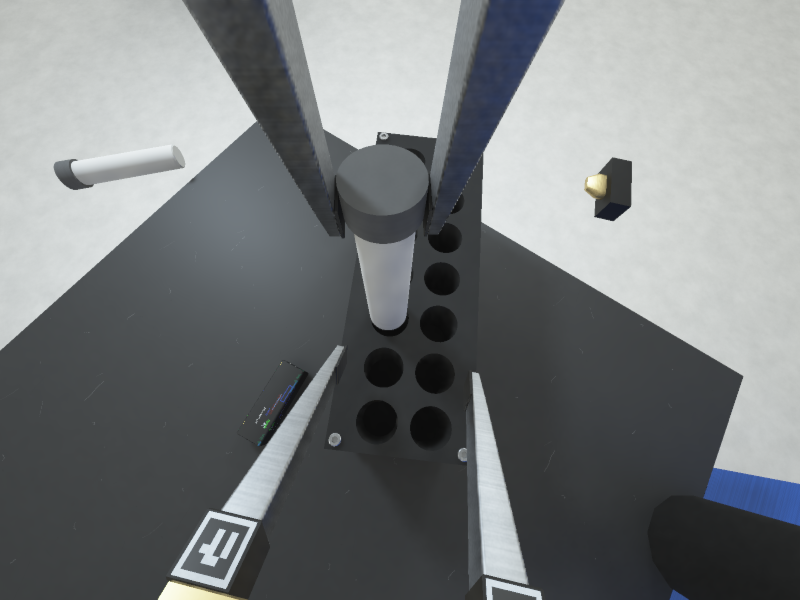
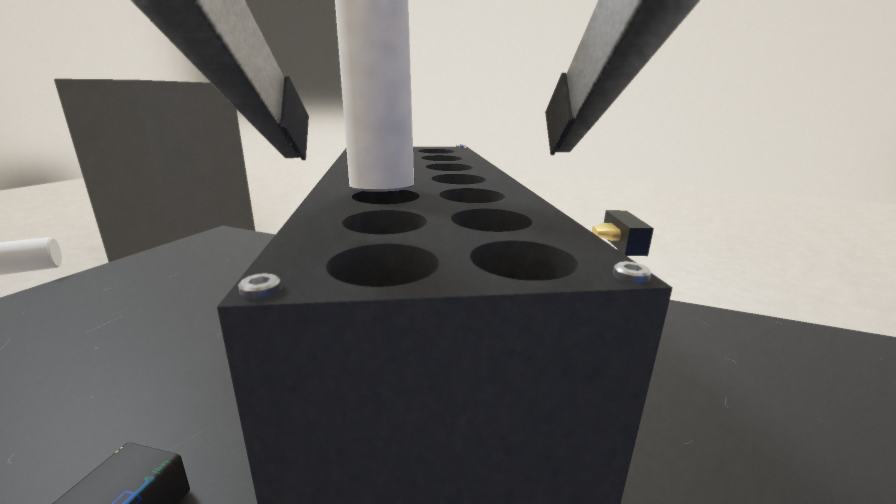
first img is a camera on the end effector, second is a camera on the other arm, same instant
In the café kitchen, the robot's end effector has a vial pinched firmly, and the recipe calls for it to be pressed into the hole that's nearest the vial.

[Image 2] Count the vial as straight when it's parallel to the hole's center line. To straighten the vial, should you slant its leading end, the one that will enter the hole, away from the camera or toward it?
away
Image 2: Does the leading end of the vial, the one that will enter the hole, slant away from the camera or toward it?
toward
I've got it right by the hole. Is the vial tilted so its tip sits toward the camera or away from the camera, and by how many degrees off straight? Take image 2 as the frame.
Tip toward the camera, 4.5°
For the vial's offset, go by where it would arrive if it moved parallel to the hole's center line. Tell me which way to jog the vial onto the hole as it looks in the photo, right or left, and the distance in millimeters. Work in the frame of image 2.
Right, 1.2 millimeters
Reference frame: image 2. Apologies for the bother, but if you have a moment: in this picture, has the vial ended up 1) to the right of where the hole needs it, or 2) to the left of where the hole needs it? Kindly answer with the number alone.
2
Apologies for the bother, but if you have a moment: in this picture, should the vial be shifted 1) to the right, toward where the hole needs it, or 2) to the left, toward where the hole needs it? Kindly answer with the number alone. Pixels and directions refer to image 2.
1
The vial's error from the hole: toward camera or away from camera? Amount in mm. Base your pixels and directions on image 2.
Away from camera, 2.2 mm.
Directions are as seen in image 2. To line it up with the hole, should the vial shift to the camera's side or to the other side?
the camera's side
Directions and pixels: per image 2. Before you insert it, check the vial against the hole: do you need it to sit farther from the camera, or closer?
Closer
